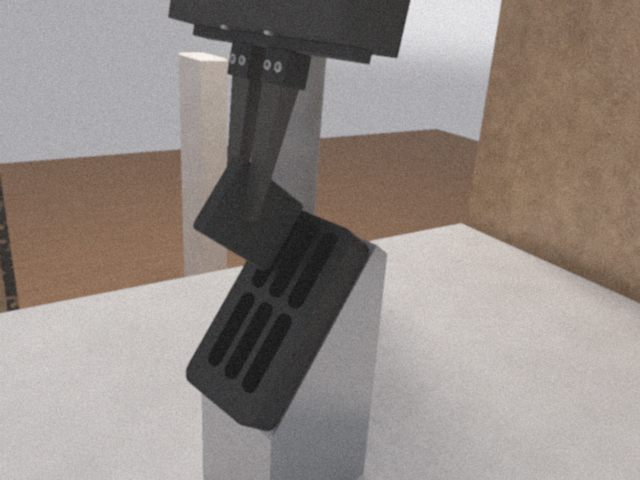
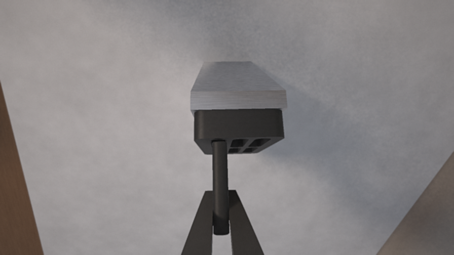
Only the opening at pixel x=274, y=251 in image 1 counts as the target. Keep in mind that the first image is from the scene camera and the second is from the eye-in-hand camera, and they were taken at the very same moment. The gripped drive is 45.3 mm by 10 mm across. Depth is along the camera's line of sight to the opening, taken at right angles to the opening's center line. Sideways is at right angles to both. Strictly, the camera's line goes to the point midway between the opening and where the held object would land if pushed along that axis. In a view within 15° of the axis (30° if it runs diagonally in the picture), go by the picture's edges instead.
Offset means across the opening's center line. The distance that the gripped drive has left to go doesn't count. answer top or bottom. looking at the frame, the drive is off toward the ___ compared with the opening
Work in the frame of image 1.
top
